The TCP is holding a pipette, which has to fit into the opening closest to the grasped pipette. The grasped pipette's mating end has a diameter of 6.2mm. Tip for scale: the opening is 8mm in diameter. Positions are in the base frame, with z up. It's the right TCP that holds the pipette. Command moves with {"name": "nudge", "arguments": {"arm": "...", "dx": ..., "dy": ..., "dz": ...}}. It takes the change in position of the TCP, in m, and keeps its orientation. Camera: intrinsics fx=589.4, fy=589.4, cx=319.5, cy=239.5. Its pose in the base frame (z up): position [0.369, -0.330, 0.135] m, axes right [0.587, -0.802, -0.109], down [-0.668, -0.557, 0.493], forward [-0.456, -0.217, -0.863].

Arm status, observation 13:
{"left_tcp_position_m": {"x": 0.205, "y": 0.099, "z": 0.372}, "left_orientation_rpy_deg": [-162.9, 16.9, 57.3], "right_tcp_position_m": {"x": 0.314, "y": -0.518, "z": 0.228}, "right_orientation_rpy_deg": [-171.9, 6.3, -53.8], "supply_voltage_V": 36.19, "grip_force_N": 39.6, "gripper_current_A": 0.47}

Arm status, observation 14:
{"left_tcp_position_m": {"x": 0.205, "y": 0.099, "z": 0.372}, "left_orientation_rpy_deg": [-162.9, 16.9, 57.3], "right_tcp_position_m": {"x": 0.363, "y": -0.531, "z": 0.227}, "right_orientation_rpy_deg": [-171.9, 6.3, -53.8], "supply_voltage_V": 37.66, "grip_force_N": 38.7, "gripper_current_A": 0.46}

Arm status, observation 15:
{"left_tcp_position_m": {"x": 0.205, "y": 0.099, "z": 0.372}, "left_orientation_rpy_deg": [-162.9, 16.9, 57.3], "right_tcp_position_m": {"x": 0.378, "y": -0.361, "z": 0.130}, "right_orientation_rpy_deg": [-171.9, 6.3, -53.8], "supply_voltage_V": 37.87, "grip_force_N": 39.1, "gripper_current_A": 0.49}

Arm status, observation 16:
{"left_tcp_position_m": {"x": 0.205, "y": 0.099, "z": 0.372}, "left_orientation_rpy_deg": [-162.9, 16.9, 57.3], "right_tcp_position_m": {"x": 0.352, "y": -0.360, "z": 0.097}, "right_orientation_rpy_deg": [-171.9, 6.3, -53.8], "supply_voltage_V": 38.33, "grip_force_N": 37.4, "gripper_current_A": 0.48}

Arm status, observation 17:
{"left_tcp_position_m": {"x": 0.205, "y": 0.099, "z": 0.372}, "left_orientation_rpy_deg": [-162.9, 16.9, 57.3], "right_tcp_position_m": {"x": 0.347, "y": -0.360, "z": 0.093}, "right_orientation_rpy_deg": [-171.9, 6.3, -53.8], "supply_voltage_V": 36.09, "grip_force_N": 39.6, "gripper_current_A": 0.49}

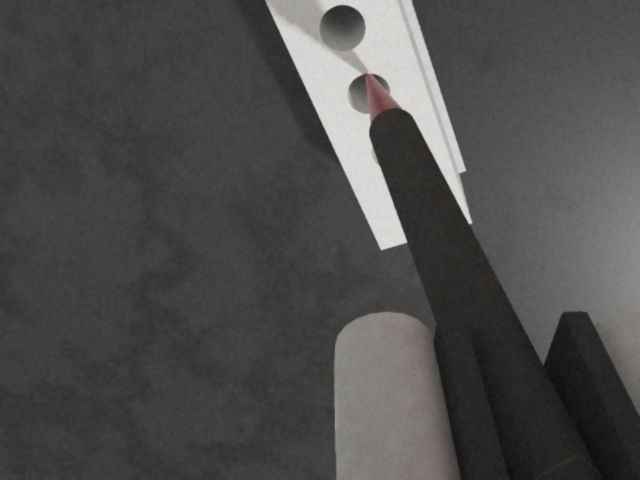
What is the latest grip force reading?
39.6 N

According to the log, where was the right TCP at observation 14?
{"x": 0.363, "y": -0.531, "z": 0.227}

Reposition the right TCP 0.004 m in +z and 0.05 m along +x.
{"name": "nudge", "arguments": {"arm": "right", "dx": 0.050, "dy": 0.000, "dz": 0.004}}
